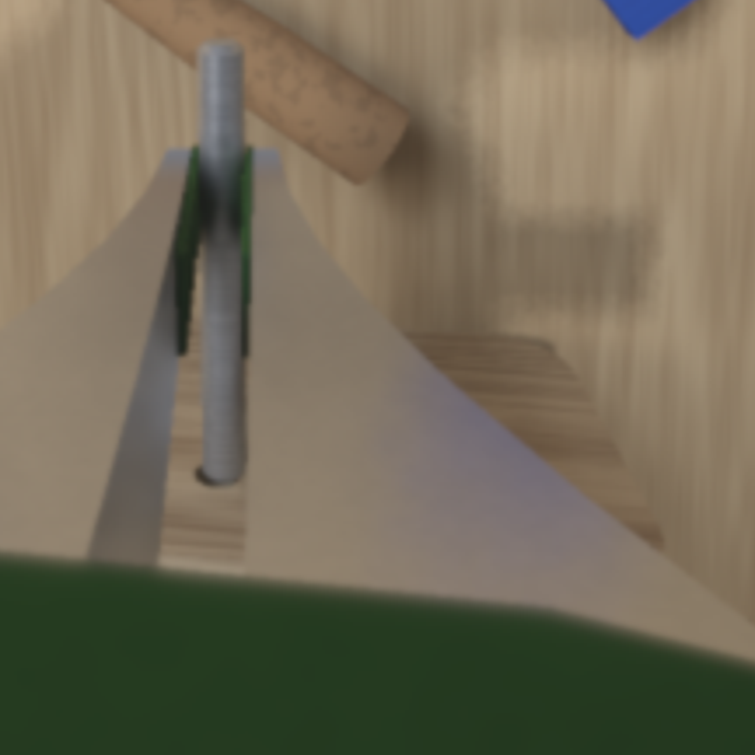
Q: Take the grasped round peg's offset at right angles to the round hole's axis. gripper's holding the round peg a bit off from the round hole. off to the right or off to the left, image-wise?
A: to the right

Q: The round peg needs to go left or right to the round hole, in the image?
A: Left

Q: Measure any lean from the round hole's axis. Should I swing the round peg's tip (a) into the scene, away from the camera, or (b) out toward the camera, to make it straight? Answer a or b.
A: b

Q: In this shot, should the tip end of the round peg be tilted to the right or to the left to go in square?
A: It should be tilted to the left.

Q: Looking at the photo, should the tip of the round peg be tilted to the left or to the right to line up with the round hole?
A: To the left.
